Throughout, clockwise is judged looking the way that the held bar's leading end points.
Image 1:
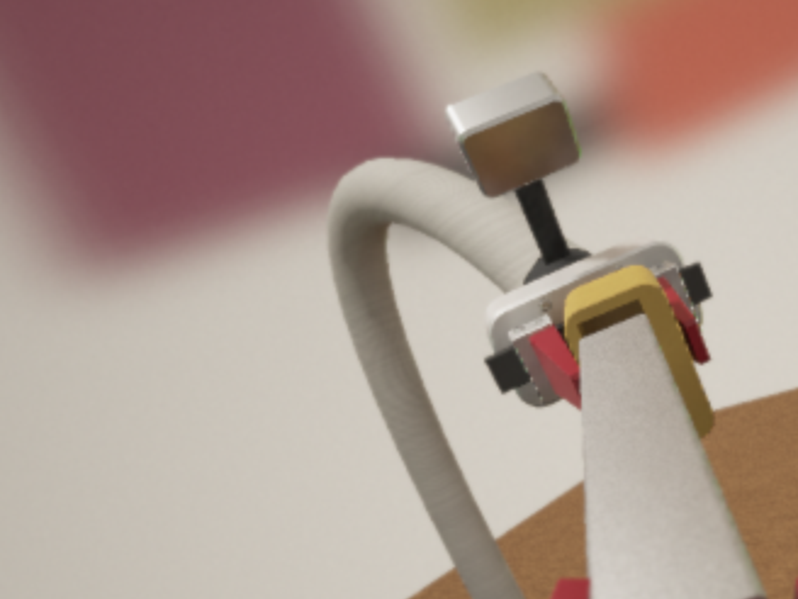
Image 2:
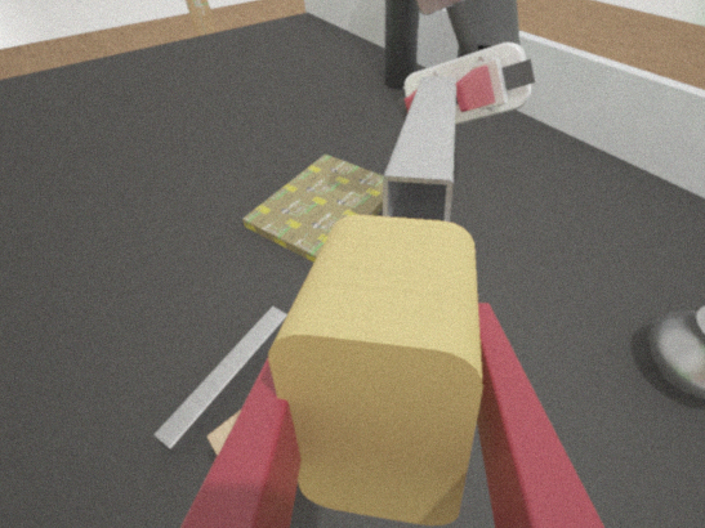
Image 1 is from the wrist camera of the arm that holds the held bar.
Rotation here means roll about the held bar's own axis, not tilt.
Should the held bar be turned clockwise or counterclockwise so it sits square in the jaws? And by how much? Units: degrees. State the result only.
Clockwise, 21°
